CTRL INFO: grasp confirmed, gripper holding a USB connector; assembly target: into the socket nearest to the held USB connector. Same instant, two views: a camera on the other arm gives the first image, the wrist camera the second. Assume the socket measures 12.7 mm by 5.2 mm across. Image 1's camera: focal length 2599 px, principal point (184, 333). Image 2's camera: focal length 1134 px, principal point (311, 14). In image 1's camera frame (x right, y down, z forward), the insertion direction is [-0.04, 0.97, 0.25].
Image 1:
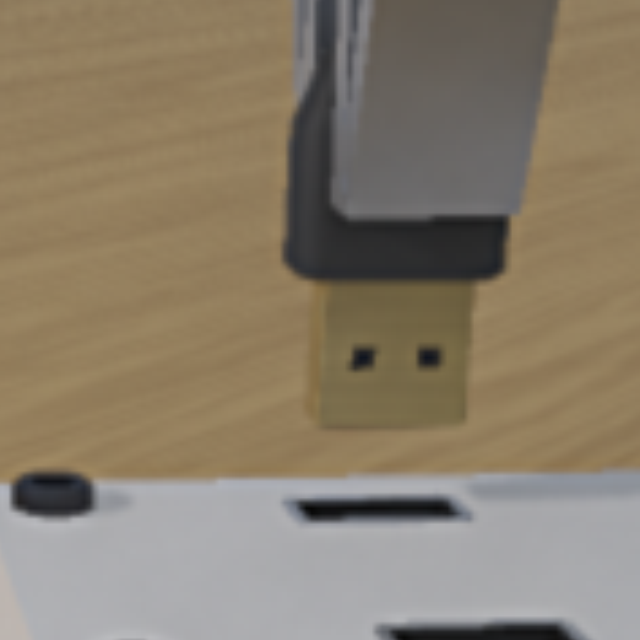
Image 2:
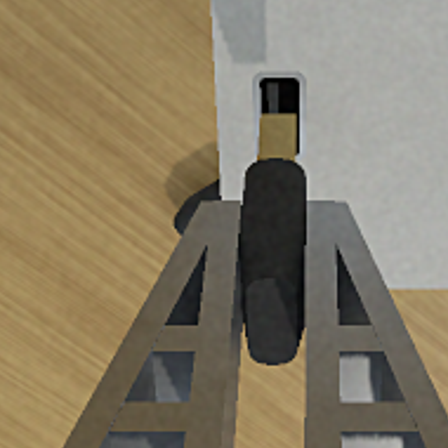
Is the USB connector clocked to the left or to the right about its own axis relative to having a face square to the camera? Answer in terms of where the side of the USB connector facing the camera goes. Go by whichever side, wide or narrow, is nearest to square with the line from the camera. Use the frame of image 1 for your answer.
right
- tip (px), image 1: (384, 420)
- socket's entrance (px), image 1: (377, 509)
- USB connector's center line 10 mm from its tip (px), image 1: (392, 297)
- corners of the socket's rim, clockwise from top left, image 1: (292, 501), (445, 497), (463, 518), (307, 521)
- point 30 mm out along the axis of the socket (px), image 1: (400, 140)
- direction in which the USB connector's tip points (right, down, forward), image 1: [-0.04, 0.97, 0.25]
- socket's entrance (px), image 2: (280, 117)
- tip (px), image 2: (278, 151)
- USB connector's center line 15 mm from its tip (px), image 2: (275, 230)
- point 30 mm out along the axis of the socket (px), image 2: (273, 277)
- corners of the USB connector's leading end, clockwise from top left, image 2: (260, 113), (296, 113), (296, 188), (262, 188)
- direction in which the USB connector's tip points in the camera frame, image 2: [0.00, -0.51, 0.86]
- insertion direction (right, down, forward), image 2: [0.00, -0.51, 0.86]
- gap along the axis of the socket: 7.5 mm
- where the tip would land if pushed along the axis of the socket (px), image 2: (280, 116)
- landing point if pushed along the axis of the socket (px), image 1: (378, 509)
